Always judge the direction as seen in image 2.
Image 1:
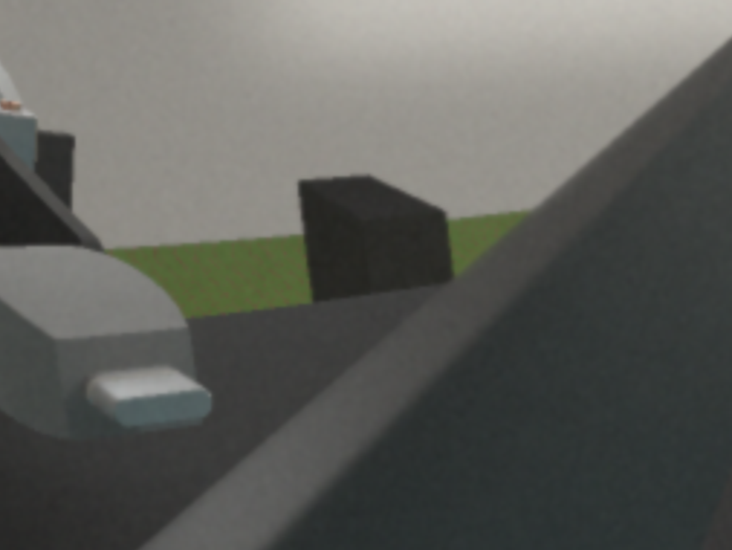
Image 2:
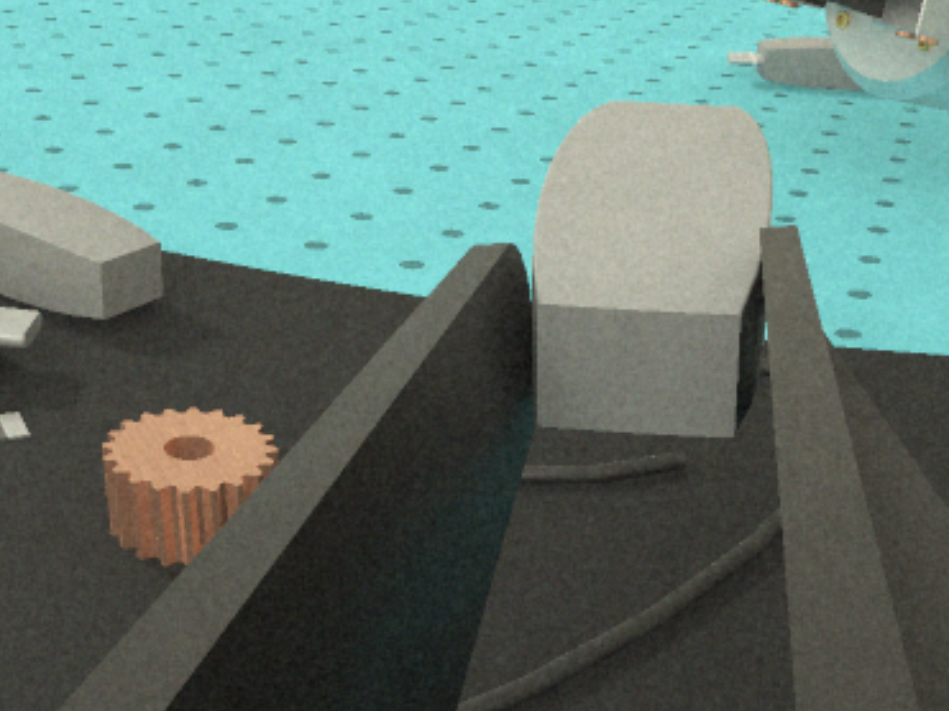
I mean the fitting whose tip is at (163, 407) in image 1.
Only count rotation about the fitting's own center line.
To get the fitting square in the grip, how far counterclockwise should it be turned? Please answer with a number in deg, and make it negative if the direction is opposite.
+7
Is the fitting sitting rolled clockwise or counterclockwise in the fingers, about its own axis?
clockwise
